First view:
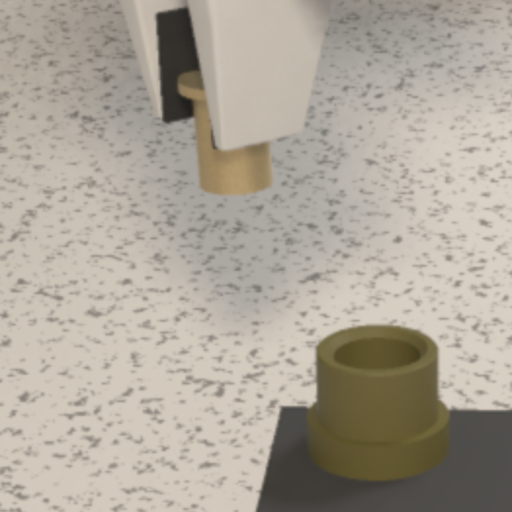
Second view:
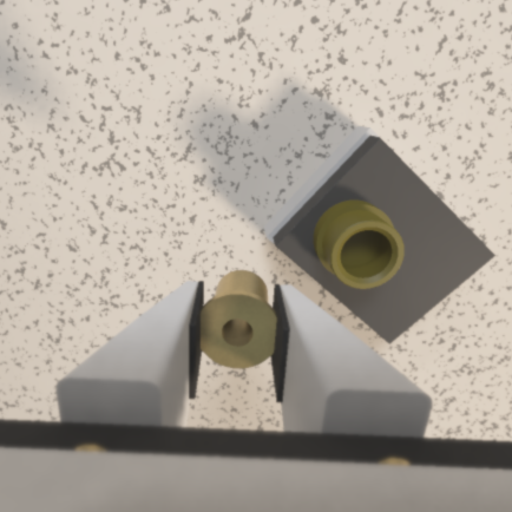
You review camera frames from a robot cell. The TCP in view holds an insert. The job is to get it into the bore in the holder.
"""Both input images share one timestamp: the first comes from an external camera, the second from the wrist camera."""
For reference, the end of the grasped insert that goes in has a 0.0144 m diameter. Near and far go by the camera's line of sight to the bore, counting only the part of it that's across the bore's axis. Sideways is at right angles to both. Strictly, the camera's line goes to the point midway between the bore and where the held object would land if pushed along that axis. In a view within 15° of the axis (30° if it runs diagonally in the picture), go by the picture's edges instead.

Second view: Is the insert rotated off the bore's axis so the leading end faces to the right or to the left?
Right
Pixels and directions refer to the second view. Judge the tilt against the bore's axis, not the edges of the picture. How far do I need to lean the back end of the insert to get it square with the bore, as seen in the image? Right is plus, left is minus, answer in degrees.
3°
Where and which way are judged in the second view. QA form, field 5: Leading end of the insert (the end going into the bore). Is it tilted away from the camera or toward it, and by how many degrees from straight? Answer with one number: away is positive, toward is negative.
2°
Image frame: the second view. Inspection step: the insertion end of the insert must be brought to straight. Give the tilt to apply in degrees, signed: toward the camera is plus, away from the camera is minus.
2°
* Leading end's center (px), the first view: (236, 183)
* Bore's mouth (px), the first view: (376, 348)
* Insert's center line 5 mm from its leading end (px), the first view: (234, 159)
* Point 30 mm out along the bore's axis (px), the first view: (373, 198)
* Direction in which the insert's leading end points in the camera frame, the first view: [0.02, 0.90, 0.45]
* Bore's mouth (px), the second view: (367, 256)
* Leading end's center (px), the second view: (241, 294)
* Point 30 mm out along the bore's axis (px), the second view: (402, 296)
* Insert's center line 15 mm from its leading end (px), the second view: (238, 319)
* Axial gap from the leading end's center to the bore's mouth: 22 mm
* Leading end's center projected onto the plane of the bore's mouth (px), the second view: (241, 265)
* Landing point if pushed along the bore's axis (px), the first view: (241, 288)
